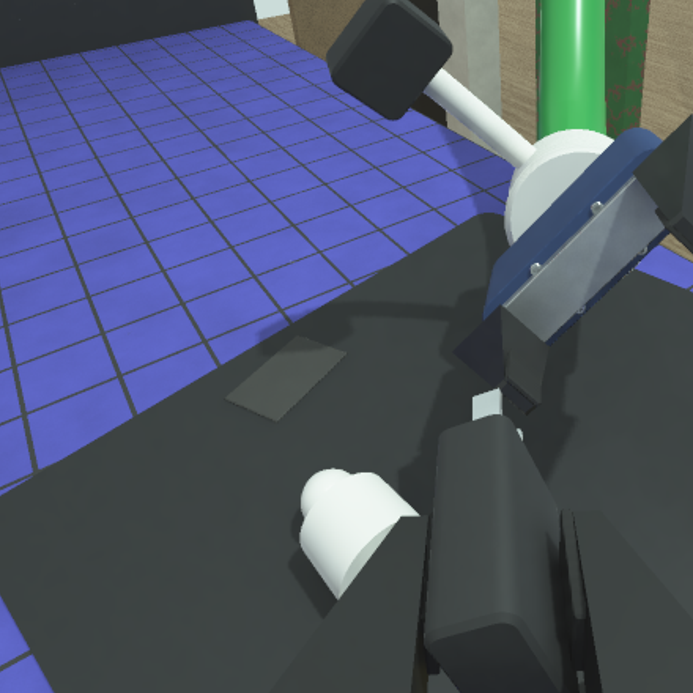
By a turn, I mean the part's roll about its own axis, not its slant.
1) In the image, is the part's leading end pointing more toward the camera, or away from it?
Away
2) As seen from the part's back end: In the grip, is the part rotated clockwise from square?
No
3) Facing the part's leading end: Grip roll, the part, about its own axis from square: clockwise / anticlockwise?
Clockwise
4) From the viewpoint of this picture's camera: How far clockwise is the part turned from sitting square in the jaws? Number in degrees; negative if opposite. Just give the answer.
-21
